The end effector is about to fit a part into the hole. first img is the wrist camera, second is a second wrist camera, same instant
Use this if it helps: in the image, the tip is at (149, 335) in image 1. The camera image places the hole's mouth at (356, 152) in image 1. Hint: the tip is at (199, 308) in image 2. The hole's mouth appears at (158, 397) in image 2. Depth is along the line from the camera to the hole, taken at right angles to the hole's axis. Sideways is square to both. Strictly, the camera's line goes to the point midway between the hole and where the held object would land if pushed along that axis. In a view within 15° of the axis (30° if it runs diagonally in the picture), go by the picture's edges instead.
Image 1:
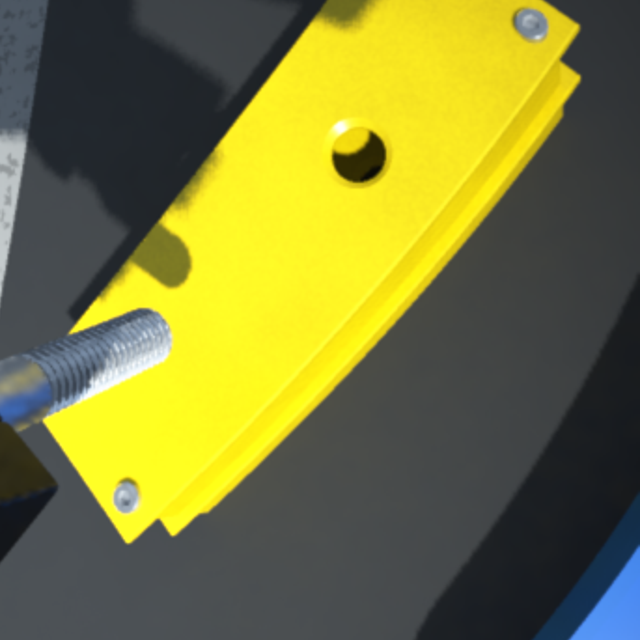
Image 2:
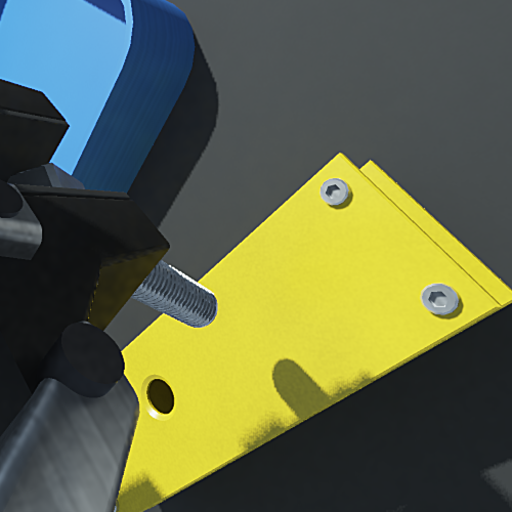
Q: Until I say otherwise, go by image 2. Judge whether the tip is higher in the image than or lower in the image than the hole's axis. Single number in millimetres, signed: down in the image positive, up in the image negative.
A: -15.9
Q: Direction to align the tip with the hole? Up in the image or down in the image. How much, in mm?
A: down, 15.9 mm
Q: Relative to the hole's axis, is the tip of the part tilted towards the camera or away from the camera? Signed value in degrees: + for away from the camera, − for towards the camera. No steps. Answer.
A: 14
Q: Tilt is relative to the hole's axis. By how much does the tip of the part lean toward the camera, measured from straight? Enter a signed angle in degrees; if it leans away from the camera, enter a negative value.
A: -14°
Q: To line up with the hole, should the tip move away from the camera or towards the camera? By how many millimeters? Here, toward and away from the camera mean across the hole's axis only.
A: away, 36.1 mm
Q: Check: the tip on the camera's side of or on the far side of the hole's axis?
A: camera's side
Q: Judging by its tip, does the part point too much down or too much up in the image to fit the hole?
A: down
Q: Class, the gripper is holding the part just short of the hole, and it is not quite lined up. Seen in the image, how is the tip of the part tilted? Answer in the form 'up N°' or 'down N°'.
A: down 17°
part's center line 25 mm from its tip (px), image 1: (27, 388)
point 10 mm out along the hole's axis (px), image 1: (338, 127)
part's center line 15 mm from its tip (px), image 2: (160, 286)
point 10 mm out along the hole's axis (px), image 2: (132, 405)
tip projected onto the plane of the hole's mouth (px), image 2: (256, 299)
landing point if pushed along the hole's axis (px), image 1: (215, 354)
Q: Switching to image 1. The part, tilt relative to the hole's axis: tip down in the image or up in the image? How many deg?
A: up, 19 degrees
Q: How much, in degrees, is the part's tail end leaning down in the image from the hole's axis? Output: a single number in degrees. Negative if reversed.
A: 19
